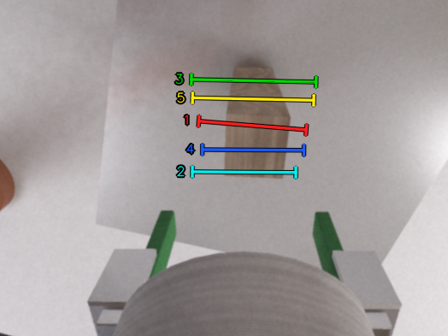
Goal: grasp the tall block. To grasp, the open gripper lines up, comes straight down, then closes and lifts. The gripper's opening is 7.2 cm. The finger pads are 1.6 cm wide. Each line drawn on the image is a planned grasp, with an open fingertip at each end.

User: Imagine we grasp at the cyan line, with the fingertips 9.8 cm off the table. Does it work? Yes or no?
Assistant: No
